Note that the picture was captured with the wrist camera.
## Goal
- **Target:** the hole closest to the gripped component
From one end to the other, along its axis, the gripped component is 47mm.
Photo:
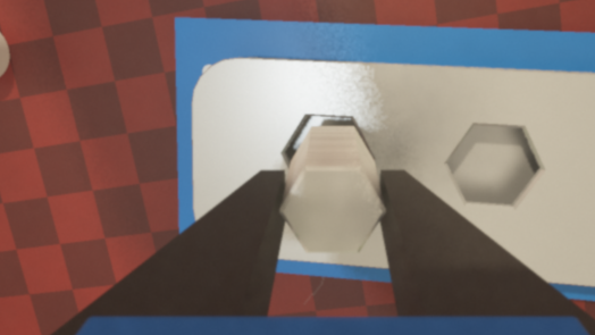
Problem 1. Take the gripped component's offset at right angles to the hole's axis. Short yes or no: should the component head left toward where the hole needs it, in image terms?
Yes

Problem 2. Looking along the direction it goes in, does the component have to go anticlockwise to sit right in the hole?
No

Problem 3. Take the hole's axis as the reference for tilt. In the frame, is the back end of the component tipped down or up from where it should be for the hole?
down

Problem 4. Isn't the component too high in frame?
No

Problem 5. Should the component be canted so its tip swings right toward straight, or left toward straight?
Right
